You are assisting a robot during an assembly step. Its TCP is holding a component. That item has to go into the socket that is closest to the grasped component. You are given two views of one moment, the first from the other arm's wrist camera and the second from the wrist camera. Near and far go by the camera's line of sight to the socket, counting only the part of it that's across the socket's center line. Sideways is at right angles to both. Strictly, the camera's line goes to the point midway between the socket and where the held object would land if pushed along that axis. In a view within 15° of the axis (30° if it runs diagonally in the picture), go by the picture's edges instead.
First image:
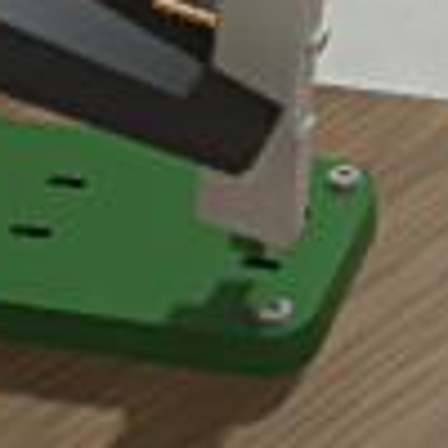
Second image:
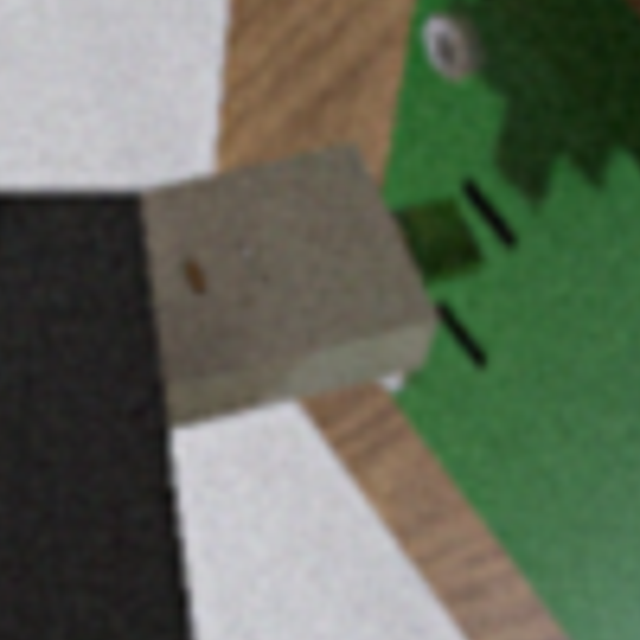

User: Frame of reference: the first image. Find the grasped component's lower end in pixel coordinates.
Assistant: (247, 251)

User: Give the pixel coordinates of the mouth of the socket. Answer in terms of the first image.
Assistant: (260, 263)

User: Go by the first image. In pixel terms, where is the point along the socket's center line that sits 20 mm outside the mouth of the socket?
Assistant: (249, 151)

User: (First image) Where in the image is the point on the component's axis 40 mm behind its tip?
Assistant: (268, 28)

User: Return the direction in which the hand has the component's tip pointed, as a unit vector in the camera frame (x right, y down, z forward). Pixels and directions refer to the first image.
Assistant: [-0.18, 0.73, 0.66]

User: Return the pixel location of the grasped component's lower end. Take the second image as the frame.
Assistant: (468, 233)

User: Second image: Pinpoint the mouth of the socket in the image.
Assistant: (489, 214)

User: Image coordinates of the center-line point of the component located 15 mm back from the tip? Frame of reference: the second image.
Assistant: (254, 285)

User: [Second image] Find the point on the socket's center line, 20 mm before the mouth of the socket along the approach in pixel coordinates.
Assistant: (229, 328)

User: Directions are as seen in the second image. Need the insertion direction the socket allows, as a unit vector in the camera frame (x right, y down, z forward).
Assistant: [0.89, -0.29, 0.35]

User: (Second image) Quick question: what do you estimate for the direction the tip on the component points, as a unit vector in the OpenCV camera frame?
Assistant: [0.95, -0.16, 0.26]

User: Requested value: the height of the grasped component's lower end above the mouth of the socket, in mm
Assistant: 2.9 mm

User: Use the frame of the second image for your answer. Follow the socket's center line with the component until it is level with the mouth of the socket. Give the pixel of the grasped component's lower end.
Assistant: (503, 217)

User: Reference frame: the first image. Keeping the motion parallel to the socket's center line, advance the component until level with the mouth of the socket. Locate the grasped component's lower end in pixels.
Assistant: (249, 267)

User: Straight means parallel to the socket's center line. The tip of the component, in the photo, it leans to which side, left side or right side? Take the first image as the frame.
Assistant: left

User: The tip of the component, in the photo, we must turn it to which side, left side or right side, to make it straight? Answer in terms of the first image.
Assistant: right

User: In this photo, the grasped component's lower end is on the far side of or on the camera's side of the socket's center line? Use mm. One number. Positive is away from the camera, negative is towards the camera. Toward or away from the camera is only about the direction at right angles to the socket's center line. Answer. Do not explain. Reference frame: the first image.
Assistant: -0.6

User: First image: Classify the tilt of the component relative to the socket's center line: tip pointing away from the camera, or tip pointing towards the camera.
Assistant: Away

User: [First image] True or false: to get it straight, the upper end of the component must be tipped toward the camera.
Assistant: False

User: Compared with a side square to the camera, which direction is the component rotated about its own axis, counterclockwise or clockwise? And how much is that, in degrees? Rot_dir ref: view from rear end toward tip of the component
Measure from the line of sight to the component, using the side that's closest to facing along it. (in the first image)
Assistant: Unclear from this view: somewhere between 43 degrees clockwise and 4 degrees counterclockwise. I'd look again from closer, or from another side.

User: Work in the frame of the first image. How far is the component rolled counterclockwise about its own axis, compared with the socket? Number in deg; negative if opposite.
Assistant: -5
